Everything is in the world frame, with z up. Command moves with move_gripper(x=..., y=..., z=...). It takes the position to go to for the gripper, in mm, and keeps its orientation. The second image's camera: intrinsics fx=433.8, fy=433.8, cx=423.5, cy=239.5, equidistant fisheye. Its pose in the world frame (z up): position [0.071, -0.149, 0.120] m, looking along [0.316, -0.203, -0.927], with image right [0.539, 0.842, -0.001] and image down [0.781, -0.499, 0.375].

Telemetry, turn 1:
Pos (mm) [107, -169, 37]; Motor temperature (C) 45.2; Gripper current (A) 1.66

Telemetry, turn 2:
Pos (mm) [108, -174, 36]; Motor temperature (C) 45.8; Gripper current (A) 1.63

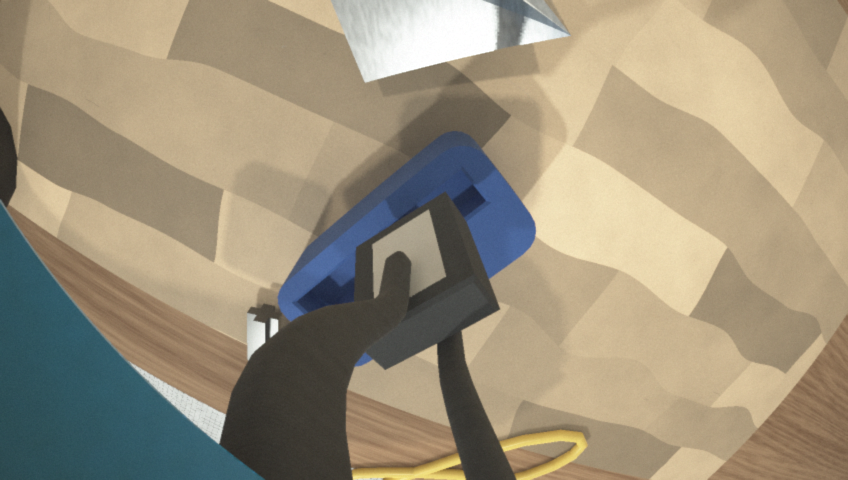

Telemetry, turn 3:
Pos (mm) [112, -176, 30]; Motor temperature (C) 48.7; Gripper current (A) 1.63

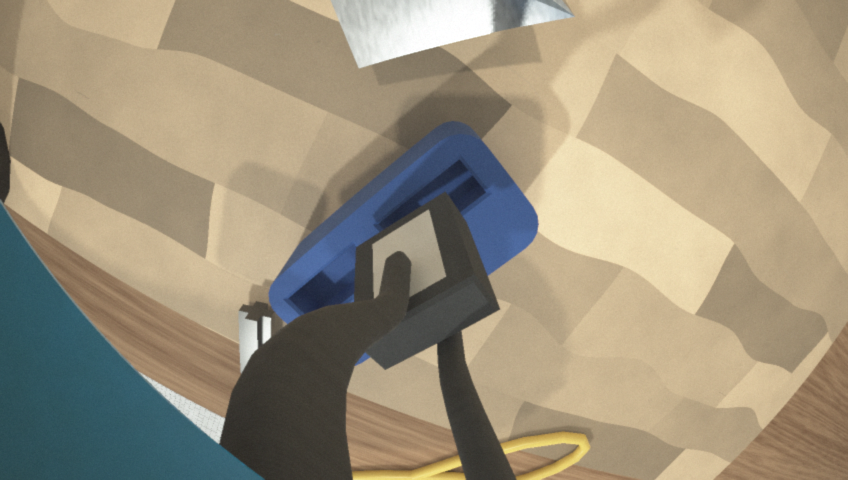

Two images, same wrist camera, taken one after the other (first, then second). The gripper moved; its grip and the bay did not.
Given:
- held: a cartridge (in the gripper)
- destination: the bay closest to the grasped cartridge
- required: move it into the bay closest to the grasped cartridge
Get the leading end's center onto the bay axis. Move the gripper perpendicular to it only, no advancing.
move_gripper(x=111, y=-168, z=30)
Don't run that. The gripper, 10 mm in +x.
move_gripper(x=122, y=-176, z=30)
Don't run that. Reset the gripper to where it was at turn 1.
move_gripper(x=107, y=-169, z=37)
